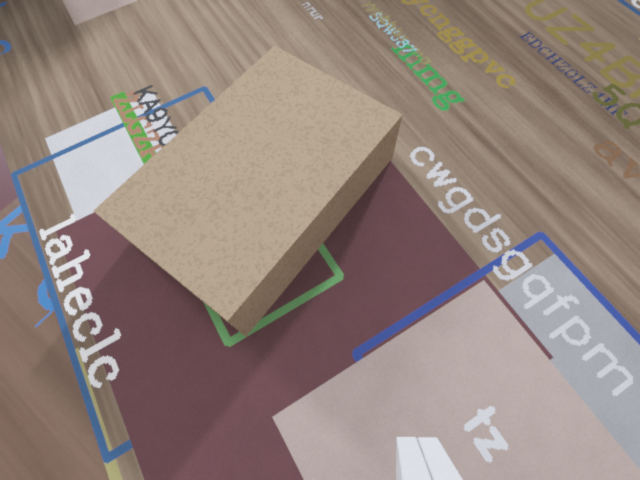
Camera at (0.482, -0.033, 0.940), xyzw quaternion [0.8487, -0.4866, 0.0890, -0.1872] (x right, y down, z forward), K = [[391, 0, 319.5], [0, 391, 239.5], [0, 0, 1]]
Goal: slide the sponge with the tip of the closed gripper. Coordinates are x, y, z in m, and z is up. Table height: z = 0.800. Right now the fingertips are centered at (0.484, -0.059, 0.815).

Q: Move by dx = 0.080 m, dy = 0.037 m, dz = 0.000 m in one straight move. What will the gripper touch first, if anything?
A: Nothing
